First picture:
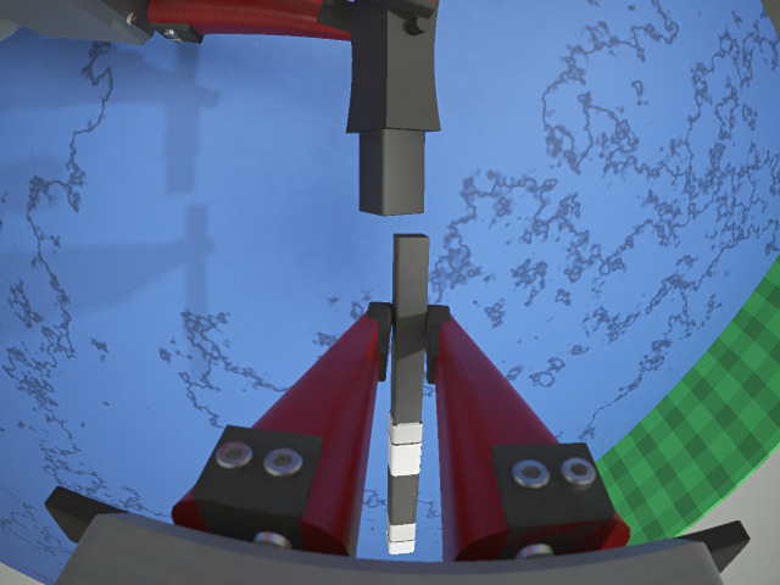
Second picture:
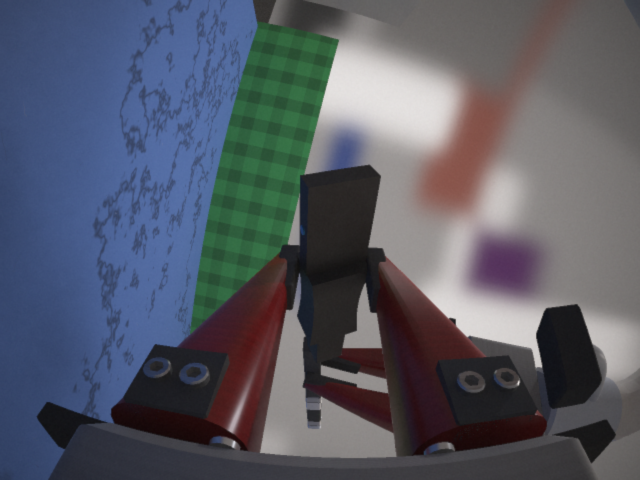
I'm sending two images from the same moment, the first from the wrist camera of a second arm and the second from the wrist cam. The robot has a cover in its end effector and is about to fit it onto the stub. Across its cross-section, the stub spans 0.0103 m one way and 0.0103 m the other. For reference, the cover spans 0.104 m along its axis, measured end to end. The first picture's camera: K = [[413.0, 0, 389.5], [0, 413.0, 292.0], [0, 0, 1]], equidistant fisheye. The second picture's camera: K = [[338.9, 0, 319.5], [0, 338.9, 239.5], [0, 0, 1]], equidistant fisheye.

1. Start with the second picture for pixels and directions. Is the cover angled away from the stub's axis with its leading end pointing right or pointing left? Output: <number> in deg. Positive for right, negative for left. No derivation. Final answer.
-2
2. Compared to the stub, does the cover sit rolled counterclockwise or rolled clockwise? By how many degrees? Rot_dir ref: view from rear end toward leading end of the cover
counterclockwise, 24°
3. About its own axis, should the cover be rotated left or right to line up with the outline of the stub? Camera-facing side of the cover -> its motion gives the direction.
left
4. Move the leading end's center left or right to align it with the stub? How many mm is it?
left, 6.4 mm
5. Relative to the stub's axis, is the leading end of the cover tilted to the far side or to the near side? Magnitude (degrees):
far side, 1°
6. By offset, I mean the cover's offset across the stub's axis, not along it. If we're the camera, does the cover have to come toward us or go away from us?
away from us
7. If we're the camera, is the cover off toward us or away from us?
toward us
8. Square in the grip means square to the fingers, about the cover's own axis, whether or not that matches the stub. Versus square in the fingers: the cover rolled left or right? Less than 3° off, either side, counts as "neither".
right
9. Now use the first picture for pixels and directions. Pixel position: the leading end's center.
(391, 212)
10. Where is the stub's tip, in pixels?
(410, 235)
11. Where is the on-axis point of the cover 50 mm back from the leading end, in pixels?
(391, 47)
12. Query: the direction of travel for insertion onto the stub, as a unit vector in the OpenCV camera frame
[-0.01, 0.96, 0.27]
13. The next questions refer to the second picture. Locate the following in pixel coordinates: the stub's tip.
(312, 344)
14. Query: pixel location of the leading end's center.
(323, 348)
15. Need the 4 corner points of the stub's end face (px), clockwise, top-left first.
(303, 336), (321, 336), (320, 352), (302, 351)
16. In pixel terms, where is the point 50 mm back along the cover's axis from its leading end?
(330, 288)
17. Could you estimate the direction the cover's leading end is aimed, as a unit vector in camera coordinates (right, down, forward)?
[-0.04, 0.75, 0.66]
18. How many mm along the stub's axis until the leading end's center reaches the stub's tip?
8.0 mm
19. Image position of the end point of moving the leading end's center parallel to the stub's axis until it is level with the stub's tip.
(323, 355)
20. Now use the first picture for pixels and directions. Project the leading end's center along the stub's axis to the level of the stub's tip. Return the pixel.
(390, 238)
